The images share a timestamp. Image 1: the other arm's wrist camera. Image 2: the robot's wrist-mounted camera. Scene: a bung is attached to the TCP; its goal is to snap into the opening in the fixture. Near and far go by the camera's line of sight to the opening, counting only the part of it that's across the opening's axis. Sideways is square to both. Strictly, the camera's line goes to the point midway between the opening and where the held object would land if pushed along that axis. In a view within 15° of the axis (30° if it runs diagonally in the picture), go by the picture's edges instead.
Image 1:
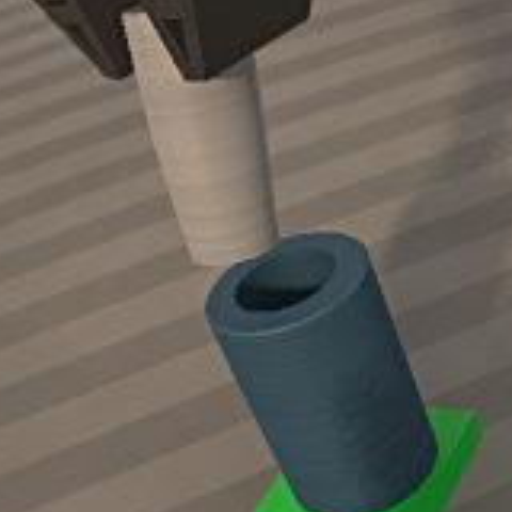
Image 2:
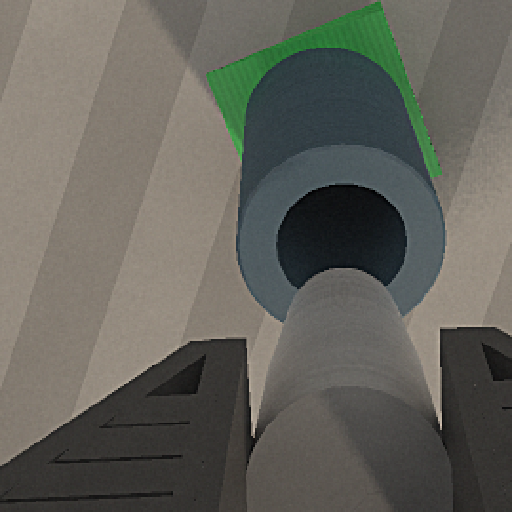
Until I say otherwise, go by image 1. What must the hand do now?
Swing the bung's rear end 9 deg to the left and 8 deg toward the viewer, pivoting on its tip. Shift the bung 4.7 mm to the right and 1.9 mm away from the viewer. Then slide it straight in.
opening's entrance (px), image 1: [284, 279]
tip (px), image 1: [235, 247]
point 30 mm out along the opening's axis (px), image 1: [211, 97]
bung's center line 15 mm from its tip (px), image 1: [212, 145]
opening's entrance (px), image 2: [341, 244]
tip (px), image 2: [343, 324]
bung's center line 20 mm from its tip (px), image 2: [346, 403]
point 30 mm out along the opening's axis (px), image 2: [363, 405]
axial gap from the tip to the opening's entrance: 8.8 mm
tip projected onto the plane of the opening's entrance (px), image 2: [338, 282]
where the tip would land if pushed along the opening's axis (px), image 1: [257, 298]
